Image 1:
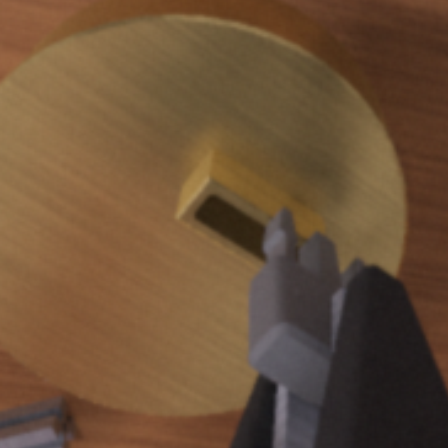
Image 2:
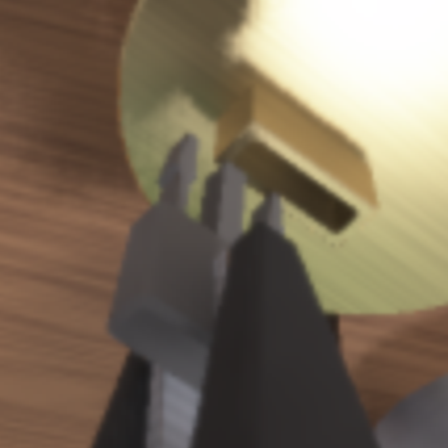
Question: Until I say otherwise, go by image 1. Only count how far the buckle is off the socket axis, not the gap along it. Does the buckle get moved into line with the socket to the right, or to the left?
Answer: left
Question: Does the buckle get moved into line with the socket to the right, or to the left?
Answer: left
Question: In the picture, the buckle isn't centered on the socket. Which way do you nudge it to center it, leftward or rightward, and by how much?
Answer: Leftward, 11 mm
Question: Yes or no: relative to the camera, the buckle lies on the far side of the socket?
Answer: Yes
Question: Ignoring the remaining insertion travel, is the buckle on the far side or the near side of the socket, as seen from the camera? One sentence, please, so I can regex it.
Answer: It is on the far side.
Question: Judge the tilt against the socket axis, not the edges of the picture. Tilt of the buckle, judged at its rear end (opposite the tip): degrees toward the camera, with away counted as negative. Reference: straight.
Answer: 2°
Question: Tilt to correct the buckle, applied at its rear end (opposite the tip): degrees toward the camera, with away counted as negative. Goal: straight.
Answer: -2°
